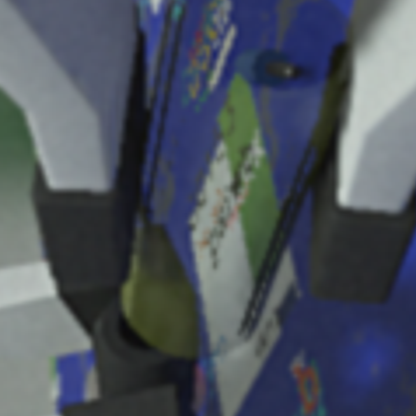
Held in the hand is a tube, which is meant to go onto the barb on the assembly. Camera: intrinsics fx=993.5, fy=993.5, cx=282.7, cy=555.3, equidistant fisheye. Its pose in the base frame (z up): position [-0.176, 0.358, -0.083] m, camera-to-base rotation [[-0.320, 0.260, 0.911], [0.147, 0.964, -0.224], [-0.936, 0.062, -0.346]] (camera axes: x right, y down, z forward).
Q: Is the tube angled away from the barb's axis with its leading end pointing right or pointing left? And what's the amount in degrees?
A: left, 6°

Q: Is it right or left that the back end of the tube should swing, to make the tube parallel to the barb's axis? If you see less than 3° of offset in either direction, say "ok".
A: left

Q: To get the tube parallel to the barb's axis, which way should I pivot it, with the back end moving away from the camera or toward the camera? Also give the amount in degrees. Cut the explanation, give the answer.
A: toward, 5°

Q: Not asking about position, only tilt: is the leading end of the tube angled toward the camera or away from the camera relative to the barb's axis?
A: toward

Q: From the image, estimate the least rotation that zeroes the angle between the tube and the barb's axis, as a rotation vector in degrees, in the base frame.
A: [-1, 6, -4]

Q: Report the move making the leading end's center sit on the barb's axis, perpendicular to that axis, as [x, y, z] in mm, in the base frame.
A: [1.3, -0.6, 5.9]

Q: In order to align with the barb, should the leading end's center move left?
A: yes

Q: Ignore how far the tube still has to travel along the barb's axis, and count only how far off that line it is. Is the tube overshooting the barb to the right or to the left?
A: right

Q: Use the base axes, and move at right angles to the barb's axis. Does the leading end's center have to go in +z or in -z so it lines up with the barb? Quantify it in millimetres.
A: +z, 5.9 mm

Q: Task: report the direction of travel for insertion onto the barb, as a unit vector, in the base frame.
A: [0.98, 0.00, -0.21]

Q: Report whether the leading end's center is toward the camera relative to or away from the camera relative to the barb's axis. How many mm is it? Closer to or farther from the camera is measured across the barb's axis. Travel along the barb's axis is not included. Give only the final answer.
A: away, 0.1 mm

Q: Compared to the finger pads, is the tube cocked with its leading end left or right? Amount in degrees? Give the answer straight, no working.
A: left, 7°

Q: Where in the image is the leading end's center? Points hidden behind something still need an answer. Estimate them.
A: (192, 299)

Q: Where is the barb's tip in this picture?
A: (145, 325)

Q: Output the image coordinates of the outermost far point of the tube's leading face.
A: (192, 242)

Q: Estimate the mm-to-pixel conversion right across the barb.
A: 7.6

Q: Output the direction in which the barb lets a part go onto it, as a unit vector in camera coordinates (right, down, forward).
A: [-0.11, 0.24, 0.96]

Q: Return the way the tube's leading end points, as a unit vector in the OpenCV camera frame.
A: [-0.21, 0.31, 0.92]

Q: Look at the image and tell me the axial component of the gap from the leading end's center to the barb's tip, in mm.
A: 7.1 mm

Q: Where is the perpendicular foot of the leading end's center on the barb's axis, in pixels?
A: (144, 299)

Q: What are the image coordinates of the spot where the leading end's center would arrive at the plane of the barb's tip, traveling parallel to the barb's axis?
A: (191, 324)
